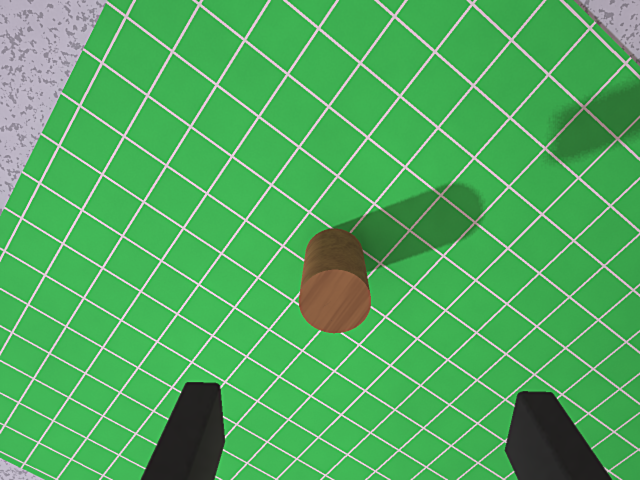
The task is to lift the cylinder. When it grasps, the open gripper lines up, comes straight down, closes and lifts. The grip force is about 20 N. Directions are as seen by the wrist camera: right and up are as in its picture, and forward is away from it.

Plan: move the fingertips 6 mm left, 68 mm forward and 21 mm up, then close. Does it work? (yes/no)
yes
